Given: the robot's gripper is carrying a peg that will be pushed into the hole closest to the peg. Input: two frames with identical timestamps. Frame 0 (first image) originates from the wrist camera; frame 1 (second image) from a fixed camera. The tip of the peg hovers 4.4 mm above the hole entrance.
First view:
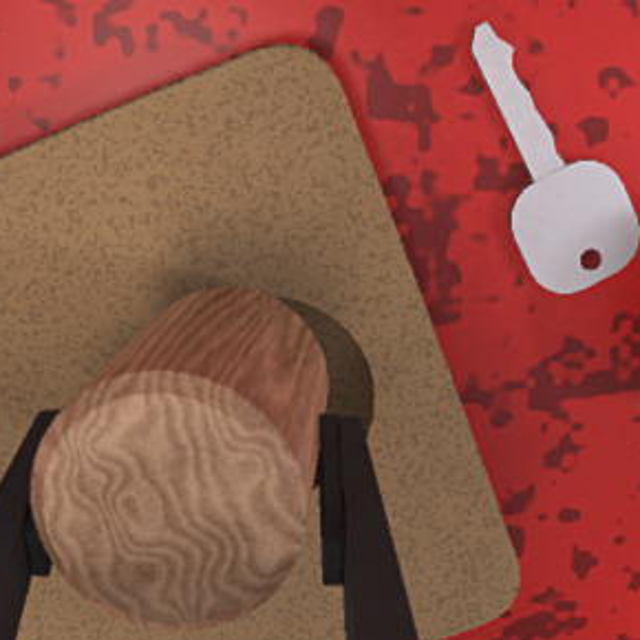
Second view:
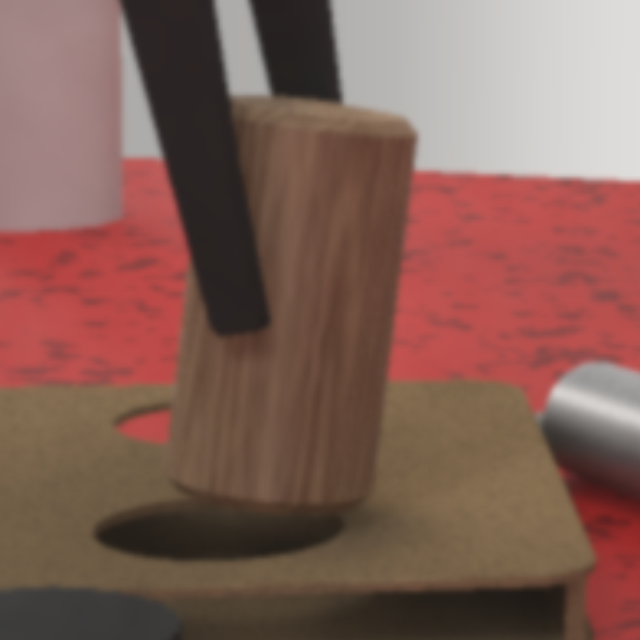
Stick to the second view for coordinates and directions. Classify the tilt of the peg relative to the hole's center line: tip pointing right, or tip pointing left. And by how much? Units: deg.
7° left

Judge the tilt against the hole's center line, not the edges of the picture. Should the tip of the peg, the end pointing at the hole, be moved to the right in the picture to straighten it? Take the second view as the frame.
Yes

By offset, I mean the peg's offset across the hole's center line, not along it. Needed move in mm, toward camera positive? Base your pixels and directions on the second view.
3 mm

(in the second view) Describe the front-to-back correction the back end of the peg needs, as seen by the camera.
Leaning toward the camera

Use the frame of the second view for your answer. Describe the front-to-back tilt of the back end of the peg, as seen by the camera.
Leaning away from the camera
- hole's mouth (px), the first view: x=265, y=401
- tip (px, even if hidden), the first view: x=231, y=379
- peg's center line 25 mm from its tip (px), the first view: x=208, y=424
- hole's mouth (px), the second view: x=219, y=527
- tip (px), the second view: x=268, y=492
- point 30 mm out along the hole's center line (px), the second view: x=219, y=329
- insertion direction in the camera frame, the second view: [-0.04, 0.99, 0.15]
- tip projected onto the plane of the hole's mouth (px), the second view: x=268, y=521
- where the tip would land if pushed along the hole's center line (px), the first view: x=233, y=370
